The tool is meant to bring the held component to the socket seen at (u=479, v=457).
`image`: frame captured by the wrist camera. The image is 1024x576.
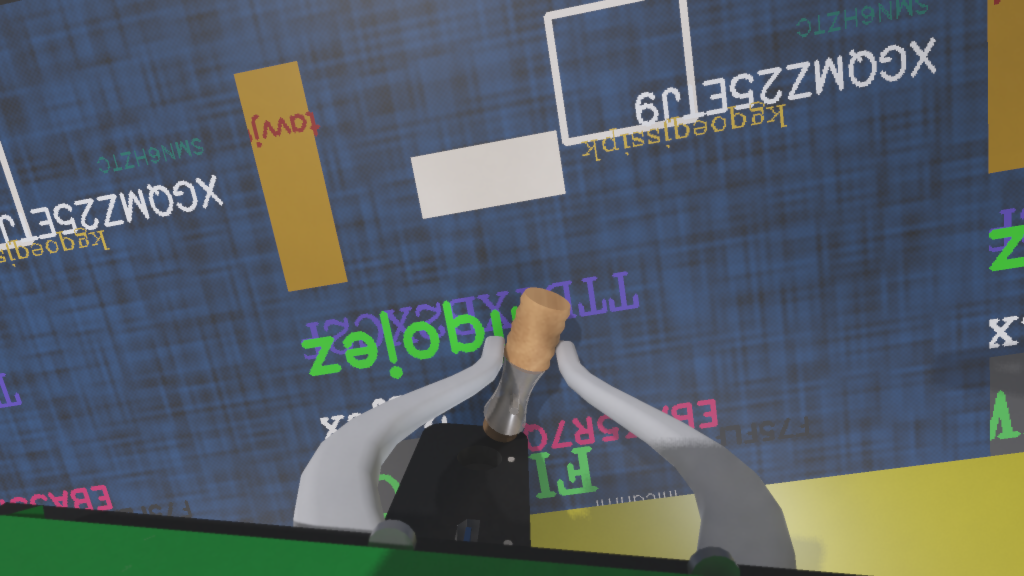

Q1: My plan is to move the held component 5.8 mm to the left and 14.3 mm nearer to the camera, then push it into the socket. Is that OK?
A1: Not yet. Tilt the held component's back end 14 deg to the left and 11 deg further from the camera, pivoting on its tip. Then make that move, and push it straight in.

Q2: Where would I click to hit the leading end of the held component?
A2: [499, 429]

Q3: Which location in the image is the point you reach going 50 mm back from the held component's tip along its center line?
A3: [547, 299]

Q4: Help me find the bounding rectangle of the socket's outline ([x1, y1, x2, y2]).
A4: [457, 445, 501, 470]

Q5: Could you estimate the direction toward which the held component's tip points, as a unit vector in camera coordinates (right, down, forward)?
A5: [-0.29, 0.90, 0.34]

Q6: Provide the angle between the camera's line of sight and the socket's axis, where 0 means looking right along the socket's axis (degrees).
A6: 59 deg

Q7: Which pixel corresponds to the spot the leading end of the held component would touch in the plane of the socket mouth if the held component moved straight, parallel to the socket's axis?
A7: [499, 435]

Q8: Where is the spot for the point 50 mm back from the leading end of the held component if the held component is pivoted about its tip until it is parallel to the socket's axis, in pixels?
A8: [508, 284]

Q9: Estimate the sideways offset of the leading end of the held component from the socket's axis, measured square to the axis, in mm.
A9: 15.4 mm
